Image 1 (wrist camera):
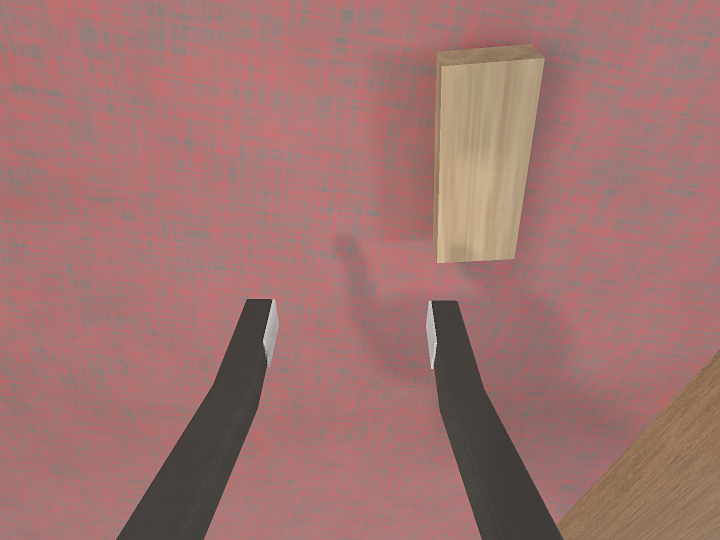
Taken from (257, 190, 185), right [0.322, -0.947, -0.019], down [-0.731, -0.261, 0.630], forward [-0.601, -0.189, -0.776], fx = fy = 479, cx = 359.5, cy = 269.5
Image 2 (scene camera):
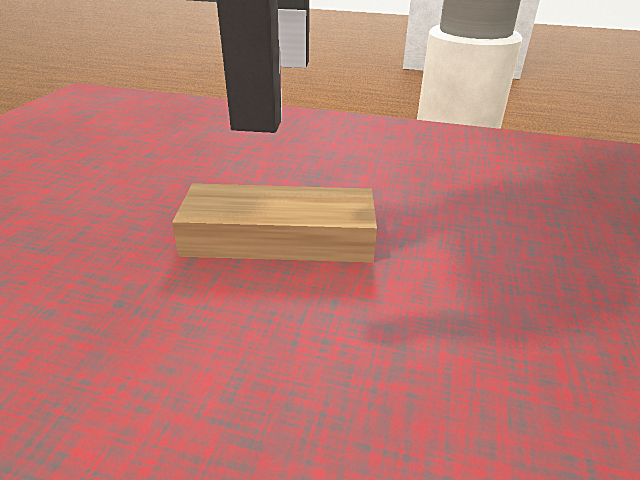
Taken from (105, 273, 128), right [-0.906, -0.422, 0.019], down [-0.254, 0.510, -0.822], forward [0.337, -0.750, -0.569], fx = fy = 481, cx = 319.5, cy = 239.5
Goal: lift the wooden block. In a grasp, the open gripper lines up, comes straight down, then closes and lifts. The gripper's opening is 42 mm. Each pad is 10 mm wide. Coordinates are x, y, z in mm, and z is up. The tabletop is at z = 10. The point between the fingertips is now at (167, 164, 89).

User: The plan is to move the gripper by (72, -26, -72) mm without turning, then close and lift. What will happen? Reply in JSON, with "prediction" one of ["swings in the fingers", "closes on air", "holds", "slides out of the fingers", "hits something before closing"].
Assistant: {"prediction": "closes on air"}

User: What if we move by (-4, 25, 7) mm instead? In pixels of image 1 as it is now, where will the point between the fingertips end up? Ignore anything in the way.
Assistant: (254, 318)

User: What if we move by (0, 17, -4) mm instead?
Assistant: (295, 288)

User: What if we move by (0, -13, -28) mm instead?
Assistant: (391, 262)

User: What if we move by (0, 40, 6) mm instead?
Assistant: (202, 291)

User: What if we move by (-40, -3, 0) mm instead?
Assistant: (322, 396)

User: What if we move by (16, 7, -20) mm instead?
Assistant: (347, 222)
